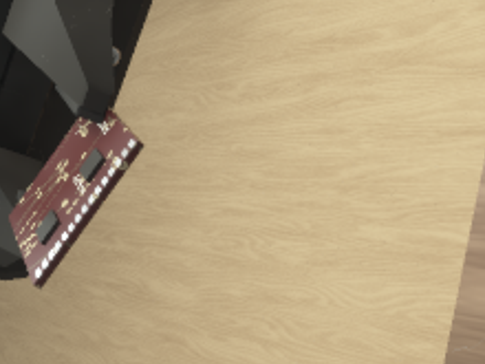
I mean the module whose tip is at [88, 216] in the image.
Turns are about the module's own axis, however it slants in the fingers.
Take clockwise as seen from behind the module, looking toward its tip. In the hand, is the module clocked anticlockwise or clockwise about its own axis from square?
Anticlockwise
